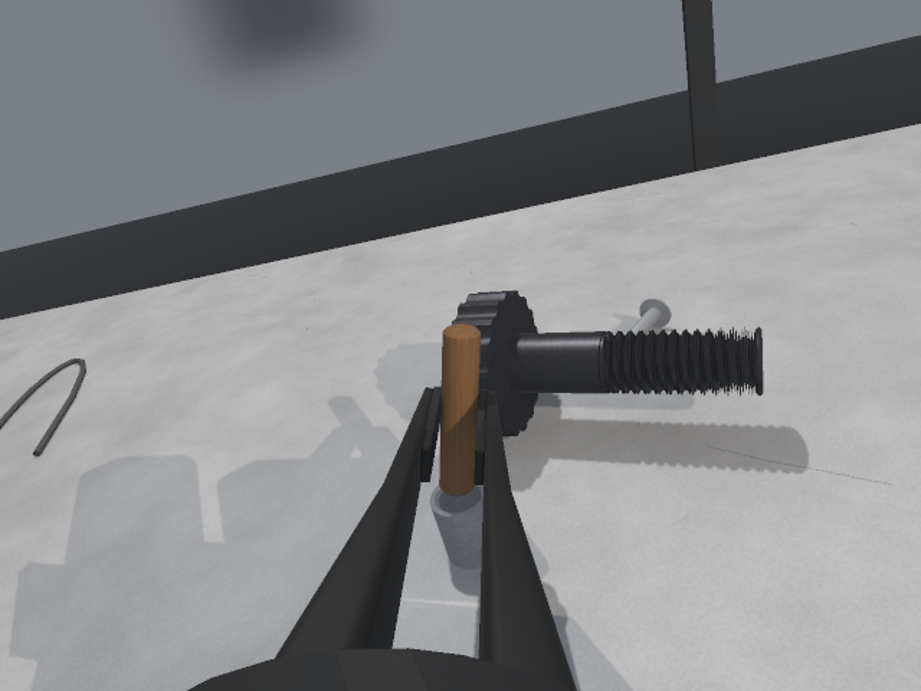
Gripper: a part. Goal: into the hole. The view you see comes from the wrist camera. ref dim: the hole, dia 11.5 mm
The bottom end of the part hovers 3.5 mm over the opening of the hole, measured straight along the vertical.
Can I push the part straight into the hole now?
No. Swing the part's upper end 17 degrees left and 4 degrees toward the camera, pivoting on its lower end. Move the part 1.4 mm away from the camera. Then guide it straight in.
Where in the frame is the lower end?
(456, 488)
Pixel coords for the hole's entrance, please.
(459, 494)
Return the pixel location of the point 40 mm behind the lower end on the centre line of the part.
(461, 342)
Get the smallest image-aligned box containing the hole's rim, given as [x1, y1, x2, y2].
[437, 480, 480, 510]
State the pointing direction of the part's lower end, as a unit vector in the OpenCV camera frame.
[-0.03, 0.93, 0.35]
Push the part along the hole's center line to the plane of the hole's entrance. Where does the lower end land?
(459, 498)
